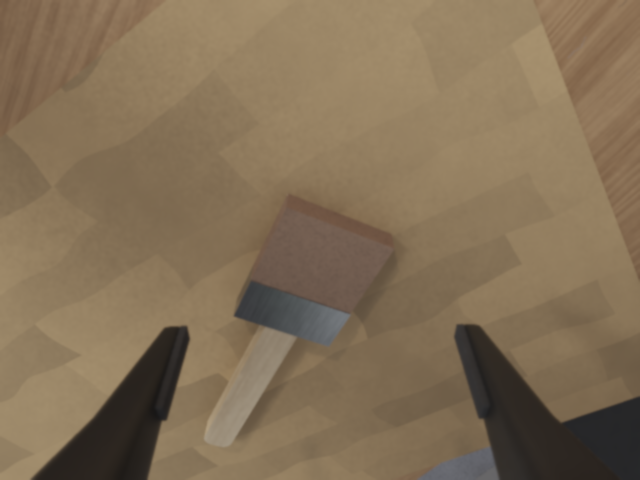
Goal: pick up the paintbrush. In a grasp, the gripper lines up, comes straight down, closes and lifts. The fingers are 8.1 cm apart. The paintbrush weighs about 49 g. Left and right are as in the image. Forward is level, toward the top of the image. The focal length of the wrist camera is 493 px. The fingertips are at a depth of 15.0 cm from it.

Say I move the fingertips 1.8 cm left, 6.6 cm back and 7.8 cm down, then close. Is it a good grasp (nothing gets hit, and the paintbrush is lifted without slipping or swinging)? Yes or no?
Yes

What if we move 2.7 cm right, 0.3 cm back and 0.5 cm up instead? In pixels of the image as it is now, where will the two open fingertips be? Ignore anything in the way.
(275, 348) and (545, 347)

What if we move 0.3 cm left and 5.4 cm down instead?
(210, 231) and (416, 230)
